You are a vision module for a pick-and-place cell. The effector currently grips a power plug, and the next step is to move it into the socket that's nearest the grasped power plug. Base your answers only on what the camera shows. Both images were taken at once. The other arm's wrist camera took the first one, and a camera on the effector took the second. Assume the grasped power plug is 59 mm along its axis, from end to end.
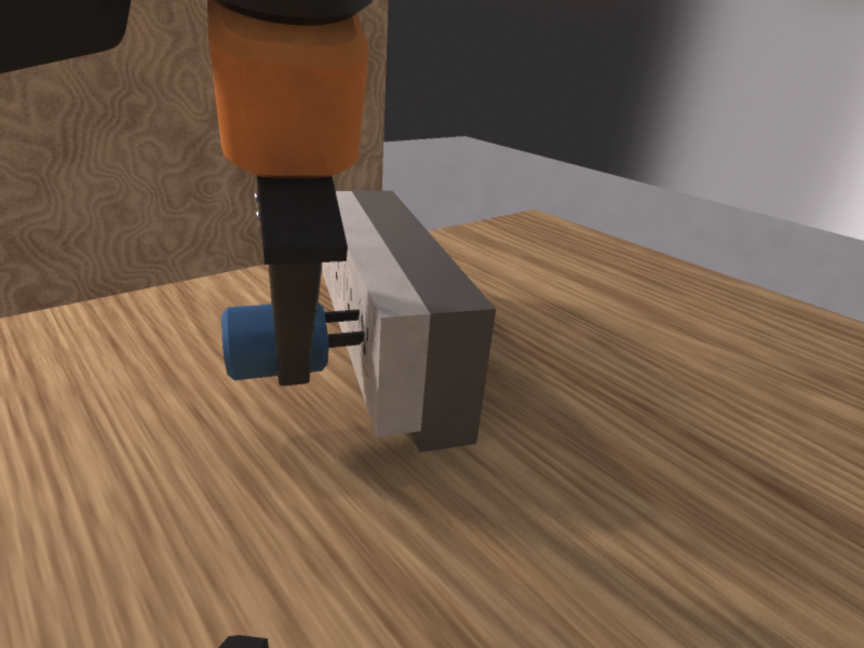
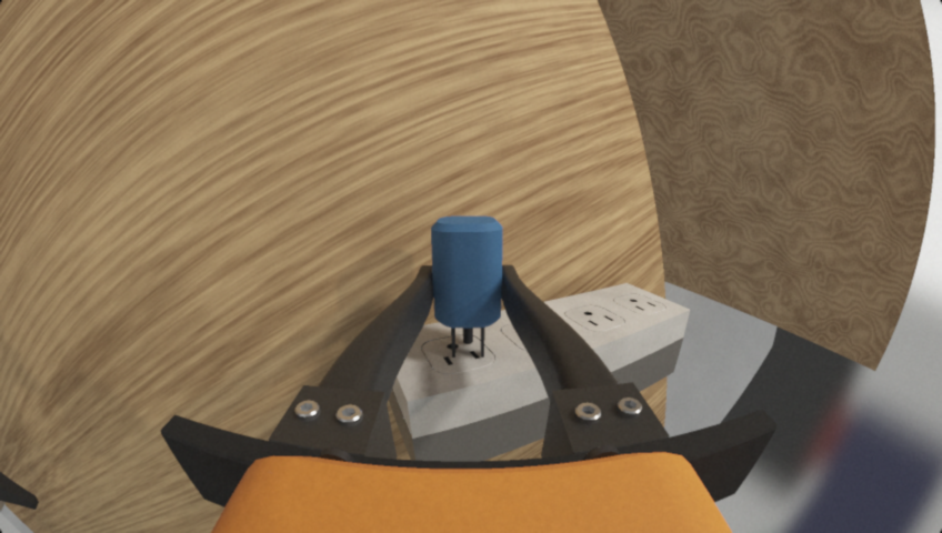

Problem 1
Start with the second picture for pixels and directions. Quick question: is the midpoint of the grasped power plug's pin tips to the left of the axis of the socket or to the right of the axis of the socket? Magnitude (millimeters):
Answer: 5.0 mm right
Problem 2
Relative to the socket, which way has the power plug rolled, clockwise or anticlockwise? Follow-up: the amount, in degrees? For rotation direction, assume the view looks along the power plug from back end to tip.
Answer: 23 degrees clockwise
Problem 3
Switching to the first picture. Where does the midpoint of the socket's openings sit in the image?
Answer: (364, 337)
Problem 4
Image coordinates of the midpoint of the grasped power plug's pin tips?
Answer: (360, 332)
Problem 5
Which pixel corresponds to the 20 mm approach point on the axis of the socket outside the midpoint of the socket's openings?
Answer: (320, 341)
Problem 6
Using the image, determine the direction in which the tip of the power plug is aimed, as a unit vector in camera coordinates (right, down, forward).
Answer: [0.95, -0.08, 0.29]
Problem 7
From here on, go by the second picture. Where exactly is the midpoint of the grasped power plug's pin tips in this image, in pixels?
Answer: (468, 348)
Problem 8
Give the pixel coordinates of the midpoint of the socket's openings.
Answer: (457, 352)
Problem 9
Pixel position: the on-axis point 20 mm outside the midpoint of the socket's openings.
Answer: (456, 312)
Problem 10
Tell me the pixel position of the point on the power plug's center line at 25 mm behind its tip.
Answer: (467, 298)
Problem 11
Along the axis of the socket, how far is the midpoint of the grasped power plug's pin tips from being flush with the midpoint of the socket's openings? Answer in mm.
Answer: 0.7 mm
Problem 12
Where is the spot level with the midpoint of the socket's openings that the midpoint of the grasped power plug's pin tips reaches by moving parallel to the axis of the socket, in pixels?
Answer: (468, 349)
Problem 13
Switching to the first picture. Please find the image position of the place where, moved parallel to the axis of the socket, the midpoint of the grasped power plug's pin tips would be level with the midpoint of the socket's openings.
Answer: (362, 332)
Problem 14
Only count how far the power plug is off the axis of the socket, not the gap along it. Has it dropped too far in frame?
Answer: No
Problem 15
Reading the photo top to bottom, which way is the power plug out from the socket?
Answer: Toward the top
